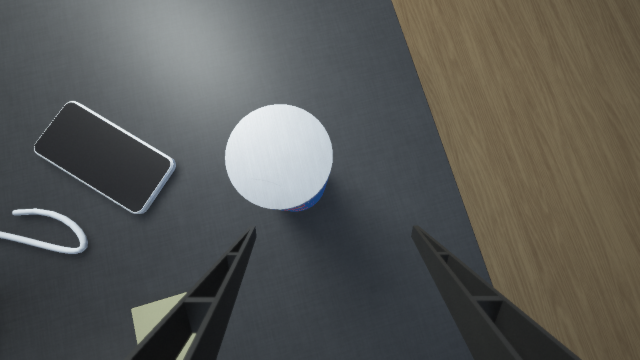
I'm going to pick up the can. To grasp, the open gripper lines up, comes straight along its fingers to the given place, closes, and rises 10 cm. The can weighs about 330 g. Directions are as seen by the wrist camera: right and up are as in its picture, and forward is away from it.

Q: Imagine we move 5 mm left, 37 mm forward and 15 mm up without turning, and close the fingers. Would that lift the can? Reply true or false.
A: false

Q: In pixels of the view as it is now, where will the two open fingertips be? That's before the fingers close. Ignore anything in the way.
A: [262, 199] and [386, 199]

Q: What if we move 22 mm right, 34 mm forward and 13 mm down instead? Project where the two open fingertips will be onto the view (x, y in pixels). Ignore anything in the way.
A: [299, 239] and [425, 239]

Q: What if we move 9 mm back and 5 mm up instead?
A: [251, 225] and [418, 225]

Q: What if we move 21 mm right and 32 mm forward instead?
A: [297, 221] and [424, 221]

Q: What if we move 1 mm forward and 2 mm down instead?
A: [256, 233] and [411, 233]

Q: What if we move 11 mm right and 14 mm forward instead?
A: [279, 226] and [421, 226]

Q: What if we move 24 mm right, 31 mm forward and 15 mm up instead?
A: [301, 200] and [429, 200]

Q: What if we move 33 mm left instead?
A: [198, 231] and [354, 231]

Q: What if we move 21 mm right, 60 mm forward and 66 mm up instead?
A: [301, 134] and [411, 134]
